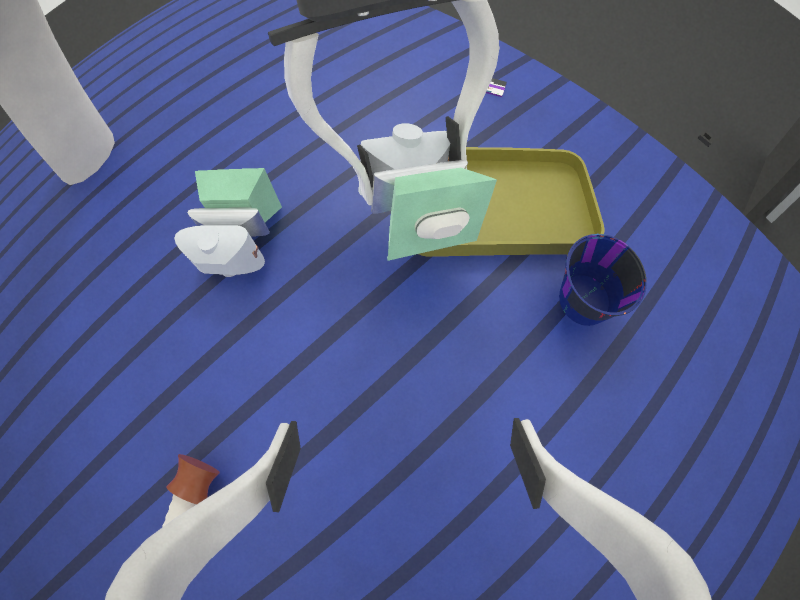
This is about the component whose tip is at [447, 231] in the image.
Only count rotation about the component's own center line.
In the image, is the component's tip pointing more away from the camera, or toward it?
Toward
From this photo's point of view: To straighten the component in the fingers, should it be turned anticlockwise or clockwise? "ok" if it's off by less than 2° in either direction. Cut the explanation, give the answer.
Anticlockwise
